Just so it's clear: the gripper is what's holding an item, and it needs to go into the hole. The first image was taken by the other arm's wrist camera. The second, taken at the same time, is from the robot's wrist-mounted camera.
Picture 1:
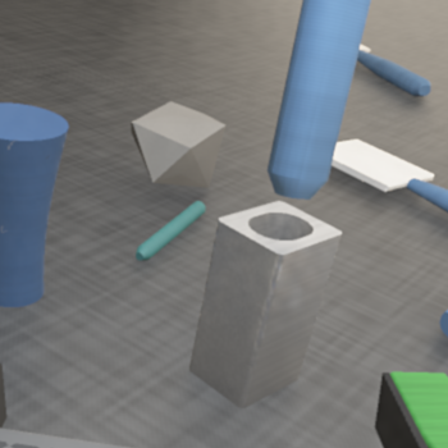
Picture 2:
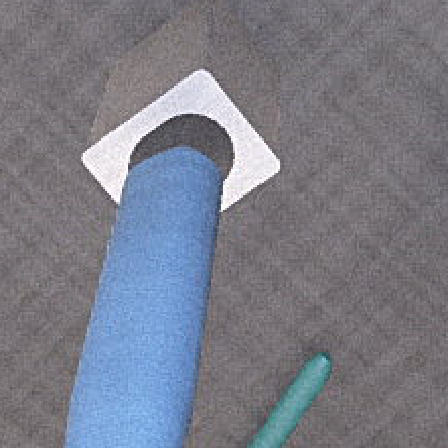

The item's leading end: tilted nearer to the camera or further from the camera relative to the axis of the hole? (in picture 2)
nearer

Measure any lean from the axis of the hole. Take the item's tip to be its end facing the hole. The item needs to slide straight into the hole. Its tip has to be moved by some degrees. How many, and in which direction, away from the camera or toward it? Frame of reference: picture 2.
13 degrees, away from the camera.

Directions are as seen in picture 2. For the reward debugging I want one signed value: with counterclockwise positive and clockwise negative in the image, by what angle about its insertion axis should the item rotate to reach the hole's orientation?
14°

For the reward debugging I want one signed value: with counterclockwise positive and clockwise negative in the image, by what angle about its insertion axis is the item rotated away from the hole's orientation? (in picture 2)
-14°

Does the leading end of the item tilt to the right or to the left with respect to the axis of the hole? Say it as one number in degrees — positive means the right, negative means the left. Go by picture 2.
1

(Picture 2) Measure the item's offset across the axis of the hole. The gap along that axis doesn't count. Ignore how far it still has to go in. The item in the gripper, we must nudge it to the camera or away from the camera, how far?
Away from the camera, 3 mm.

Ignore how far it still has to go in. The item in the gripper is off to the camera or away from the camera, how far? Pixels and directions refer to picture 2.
To the camera, 3 mm.

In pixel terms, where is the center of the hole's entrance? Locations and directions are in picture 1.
(280, 226)

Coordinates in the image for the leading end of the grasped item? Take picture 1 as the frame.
(292, 195)

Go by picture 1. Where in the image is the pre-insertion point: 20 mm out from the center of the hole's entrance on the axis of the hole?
(304, 129)

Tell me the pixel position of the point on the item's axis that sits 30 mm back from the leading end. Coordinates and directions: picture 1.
(330, 30)

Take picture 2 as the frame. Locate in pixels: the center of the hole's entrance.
(181, 161)

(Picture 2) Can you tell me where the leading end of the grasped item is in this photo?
(177, 166)

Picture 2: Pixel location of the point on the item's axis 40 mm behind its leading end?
(130, 409)

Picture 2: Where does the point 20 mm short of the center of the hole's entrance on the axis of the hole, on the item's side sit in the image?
(170, 229)

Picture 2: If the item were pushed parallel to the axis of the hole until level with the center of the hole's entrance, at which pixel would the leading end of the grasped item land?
(181, 142)

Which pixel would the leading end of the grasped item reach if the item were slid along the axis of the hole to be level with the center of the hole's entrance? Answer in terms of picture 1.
(283, 231)

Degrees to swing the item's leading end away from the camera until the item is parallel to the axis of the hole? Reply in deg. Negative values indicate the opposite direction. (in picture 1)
13

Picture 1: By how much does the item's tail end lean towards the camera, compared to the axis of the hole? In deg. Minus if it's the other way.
-13
